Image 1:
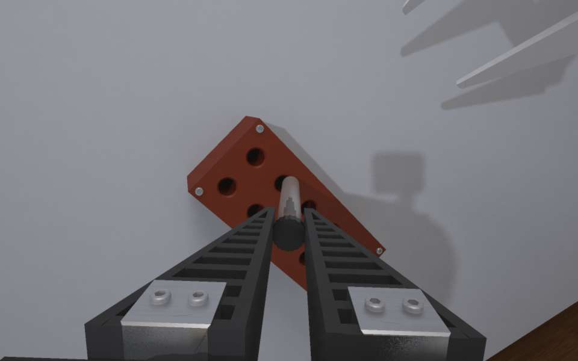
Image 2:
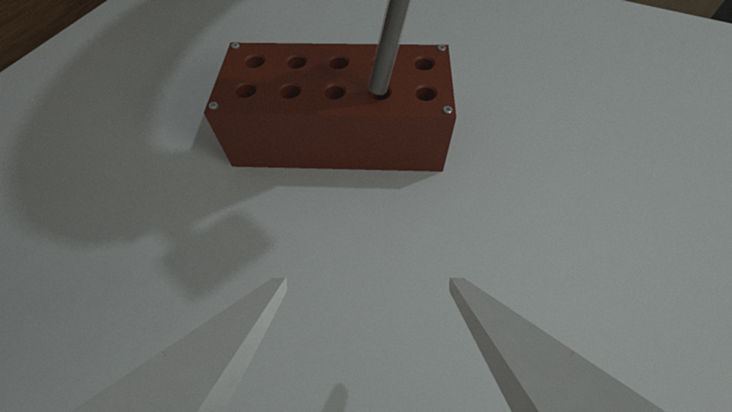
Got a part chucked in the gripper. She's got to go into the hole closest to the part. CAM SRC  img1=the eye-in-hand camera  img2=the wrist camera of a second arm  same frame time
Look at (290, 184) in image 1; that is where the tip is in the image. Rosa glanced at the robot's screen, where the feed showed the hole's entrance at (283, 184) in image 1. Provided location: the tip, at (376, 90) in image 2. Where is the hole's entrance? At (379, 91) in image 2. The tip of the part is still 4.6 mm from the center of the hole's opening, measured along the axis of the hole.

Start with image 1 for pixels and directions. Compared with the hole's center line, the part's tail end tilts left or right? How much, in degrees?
Left, 18°
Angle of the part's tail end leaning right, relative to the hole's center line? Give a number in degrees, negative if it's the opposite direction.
-18
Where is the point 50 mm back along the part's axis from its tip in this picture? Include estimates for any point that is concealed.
(290, 201)
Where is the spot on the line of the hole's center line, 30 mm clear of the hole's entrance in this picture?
(295, 194)
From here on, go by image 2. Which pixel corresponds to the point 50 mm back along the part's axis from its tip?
(396, 11)
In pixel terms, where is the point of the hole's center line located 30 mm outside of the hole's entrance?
(380, 52)
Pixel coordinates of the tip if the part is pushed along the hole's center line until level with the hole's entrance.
(376, 95)
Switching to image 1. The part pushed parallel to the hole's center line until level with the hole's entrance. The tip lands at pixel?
(288, 182)
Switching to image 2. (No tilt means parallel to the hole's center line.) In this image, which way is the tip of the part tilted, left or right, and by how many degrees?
Left, 13 degrees
